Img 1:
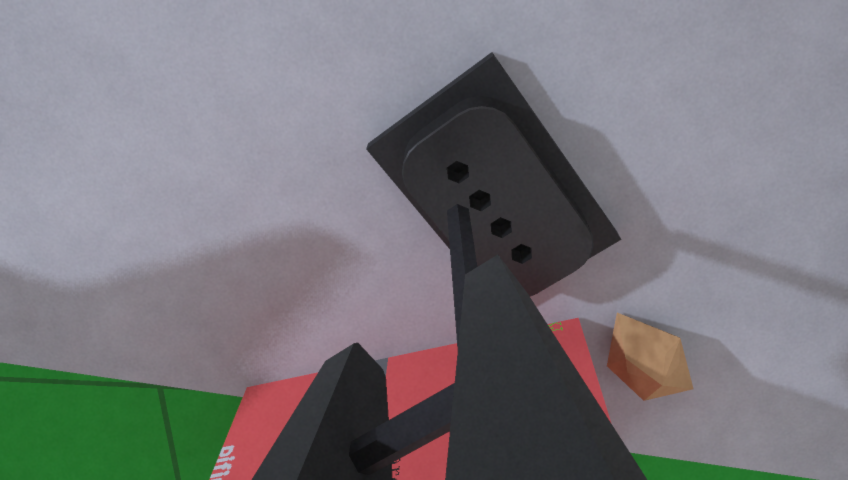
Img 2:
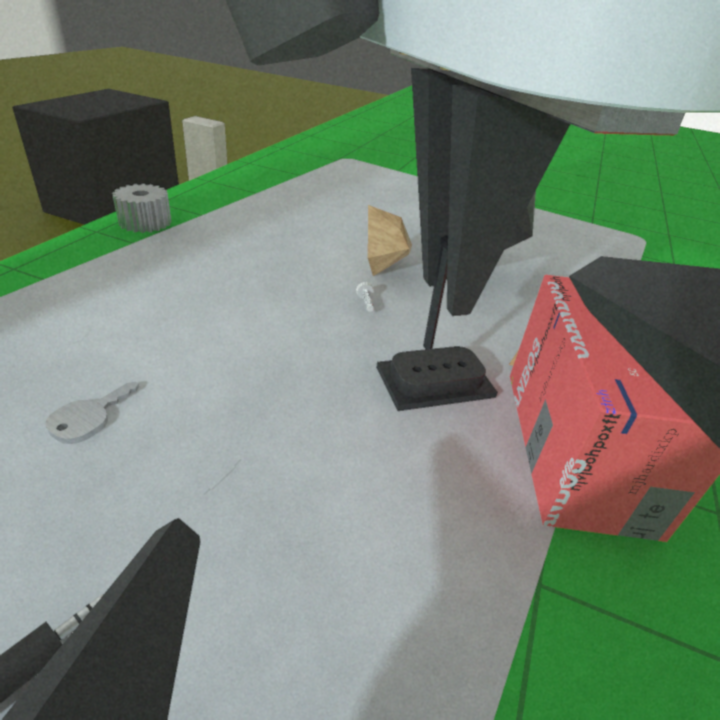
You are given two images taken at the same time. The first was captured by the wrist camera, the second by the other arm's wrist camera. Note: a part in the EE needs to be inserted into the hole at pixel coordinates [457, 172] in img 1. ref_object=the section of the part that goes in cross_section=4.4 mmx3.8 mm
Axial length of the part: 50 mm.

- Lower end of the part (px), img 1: [458, 214]
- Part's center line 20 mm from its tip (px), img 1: [464, 270]
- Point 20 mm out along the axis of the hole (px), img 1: [459, 217]
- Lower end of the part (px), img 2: [427, 347]
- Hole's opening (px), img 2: [417, 369]
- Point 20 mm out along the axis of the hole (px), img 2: [424, 332]
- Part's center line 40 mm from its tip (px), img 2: [443, 261]
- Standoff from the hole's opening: 13.3 mm
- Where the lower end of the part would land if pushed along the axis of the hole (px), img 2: [422, 371]
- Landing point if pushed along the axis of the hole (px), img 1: [457, 185]
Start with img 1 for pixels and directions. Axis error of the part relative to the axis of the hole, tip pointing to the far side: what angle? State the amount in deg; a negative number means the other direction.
1
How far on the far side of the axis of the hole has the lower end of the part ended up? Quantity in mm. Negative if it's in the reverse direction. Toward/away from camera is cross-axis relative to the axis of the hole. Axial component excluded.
2.7
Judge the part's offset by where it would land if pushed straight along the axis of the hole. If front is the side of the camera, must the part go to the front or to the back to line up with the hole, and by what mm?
To the front, 2.7 mm.
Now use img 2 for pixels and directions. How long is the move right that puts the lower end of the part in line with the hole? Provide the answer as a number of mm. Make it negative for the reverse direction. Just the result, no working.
-2.6
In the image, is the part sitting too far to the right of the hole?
Yes
